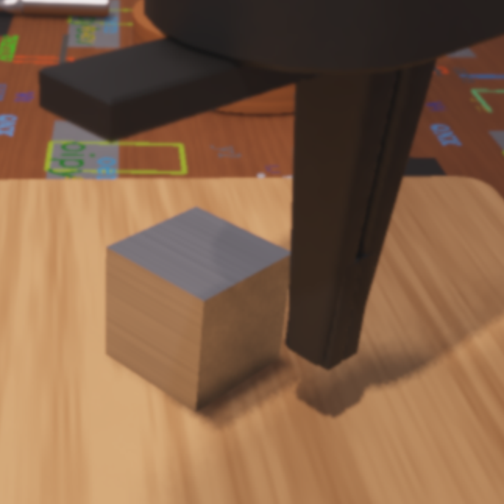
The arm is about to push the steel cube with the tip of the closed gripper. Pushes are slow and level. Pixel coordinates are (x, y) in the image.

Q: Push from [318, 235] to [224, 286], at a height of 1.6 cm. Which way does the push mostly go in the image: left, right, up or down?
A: left

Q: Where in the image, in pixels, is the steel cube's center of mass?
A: [195, 305]

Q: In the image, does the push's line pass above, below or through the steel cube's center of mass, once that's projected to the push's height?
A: Through it

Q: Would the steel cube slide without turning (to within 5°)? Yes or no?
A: Yes
